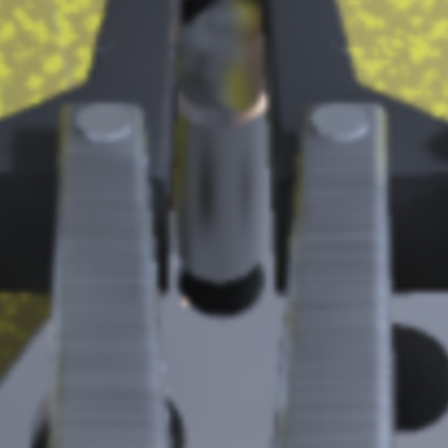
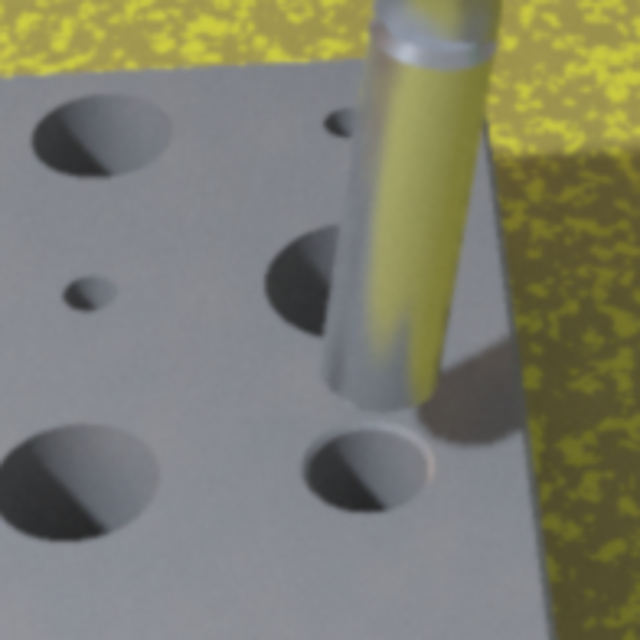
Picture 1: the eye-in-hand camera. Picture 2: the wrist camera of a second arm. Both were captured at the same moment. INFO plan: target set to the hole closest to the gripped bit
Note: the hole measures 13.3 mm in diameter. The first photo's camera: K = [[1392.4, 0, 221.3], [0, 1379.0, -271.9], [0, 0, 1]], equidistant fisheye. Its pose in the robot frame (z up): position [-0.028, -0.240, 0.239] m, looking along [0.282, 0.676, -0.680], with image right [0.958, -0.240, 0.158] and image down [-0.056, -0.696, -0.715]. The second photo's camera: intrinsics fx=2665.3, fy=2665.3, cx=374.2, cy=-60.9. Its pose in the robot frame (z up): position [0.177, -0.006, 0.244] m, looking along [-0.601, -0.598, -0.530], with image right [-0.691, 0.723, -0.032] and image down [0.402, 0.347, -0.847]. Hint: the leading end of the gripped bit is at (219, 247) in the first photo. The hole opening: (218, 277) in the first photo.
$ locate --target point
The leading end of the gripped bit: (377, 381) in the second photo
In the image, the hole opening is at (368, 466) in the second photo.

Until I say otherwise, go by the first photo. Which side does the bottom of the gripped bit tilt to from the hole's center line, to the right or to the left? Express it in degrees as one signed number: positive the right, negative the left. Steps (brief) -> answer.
Bottom at (219, 247)
50 mm back along its center line: (219, 57)
If it were straight, that would be at (285, 74)
The difference has a component of 68.5 px to the left
At about 8.38 px/mm, that's 68.5 / 8.38 = 8.2 mm
Its tail end leans asin(8.2 / 50) = 9° that way, so its bottom points to the right
Answer: 9
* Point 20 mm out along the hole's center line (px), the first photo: (240, 223)
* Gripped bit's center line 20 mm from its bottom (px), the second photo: (401, 231)
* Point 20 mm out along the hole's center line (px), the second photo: (361, 326)
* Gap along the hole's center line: 11.5 mm
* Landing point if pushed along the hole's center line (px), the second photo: (380, 460)
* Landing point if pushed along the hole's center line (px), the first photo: (207, 276)
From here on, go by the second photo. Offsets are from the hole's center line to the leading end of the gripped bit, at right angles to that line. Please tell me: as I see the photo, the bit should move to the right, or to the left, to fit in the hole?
To the left
